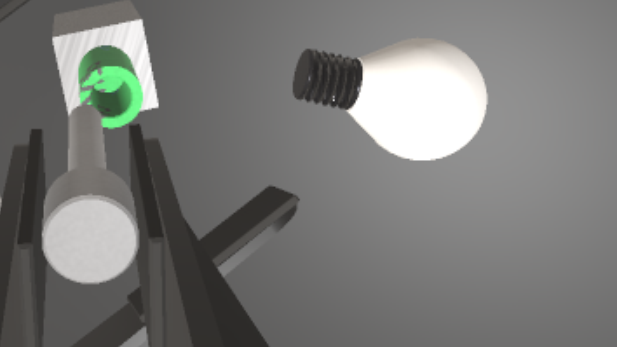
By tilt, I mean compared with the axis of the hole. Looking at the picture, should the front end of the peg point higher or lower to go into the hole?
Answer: lower
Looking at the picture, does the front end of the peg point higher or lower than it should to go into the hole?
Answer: higher
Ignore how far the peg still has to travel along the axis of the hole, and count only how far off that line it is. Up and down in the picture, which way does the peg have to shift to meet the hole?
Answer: Up
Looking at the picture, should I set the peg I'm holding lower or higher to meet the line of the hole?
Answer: higher
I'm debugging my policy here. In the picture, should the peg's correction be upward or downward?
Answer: Upward
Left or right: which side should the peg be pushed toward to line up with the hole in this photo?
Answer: right
